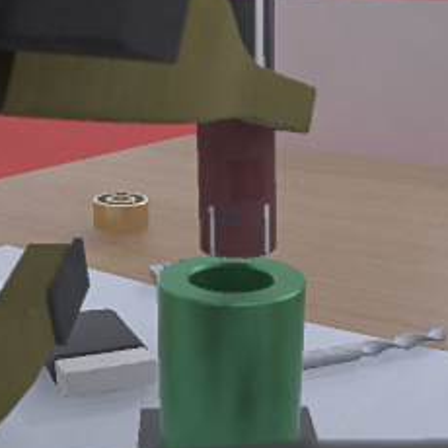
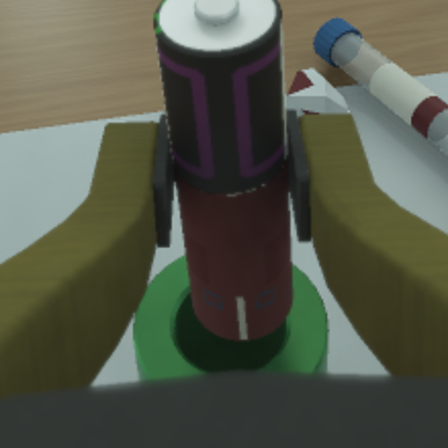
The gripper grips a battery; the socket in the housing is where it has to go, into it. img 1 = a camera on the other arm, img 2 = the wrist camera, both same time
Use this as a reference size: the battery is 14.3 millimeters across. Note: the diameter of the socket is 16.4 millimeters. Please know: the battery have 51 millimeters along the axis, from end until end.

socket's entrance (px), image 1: x=231, y=276
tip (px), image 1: x=238, y=248
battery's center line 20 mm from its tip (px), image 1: x=236, y=143
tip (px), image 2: x=242, y=296
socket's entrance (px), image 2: x=230, y=321
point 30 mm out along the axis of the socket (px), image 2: x=223, y=173
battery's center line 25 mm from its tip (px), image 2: x=231, y=171
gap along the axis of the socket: 0.62 cm
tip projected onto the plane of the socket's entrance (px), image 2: x=243, y=323
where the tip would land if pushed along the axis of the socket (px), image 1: x=237, y=279

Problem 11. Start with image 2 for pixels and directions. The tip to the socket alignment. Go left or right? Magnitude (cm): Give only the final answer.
0.19 cm left

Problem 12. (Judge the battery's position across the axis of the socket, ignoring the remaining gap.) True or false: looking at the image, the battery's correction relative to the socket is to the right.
False

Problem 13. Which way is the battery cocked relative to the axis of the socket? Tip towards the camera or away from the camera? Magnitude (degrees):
1° away

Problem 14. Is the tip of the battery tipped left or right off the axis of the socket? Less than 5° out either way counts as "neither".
neither

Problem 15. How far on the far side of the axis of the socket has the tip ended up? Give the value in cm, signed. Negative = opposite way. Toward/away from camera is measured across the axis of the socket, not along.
-0.05
